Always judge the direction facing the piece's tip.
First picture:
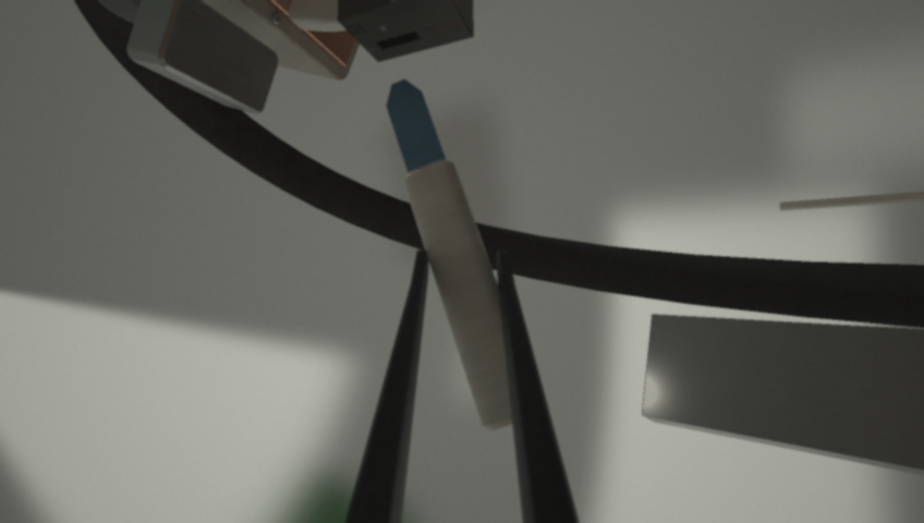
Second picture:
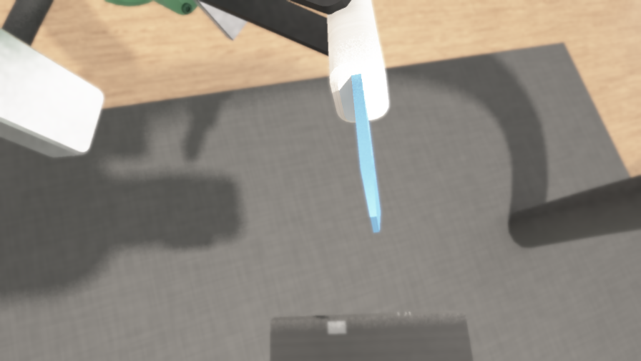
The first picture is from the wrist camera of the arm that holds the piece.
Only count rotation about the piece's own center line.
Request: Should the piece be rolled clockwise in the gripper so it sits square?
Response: No
